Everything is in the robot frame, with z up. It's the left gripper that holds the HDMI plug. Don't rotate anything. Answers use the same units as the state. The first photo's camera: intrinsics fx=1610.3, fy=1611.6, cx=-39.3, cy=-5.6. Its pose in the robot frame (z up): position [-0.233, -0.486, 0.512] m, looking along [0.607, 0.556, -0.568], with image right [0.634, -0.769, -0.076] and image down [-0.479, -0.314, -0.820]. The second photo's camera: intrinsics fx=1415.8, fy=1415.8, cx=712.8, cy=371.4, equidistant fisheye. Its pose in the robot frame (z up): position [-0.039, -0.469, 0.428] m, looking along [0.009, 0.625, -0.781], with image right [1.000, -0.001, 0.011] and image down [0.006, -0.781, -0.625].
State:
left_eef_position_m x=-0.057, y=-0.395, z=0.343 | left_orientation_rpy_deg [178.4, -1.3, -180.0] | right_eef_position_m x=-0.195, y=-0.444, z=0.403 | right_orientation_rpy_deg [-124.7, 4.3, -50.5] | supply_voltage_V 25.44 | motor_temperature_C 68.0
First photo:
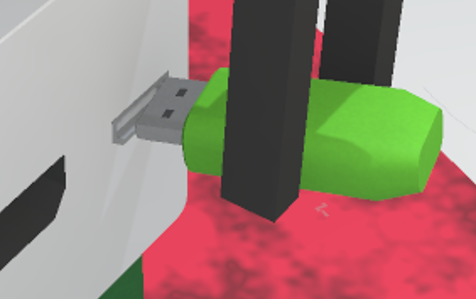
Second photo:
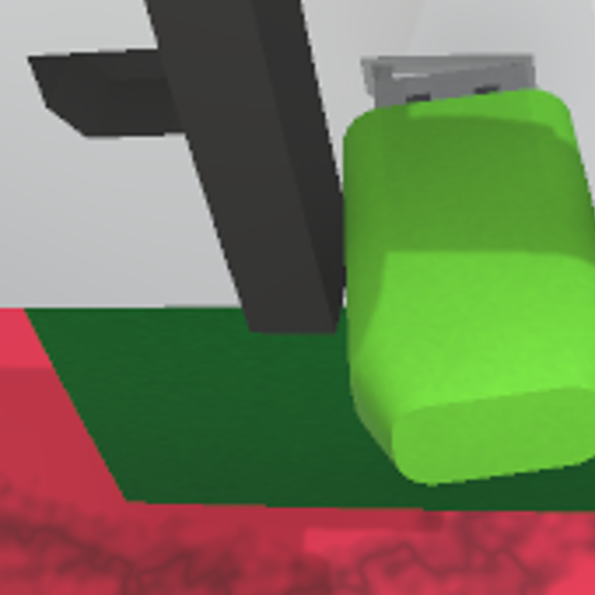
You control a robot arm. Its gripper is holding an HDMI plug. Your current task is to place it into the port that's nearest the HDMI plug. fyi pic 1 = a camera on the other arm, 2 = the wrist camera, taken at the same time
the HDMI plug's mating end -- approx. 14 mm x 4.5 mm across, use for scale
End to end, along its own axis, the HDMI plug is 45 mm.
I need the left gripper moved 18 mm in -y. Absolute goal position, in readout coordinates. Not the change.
x=-0.057, y=-0.413, z=0.343

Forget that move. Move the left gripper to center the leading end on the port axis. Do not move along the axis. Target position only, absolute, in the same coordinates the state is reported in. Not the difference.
x=-0.057, y=-0.395, z=0.342
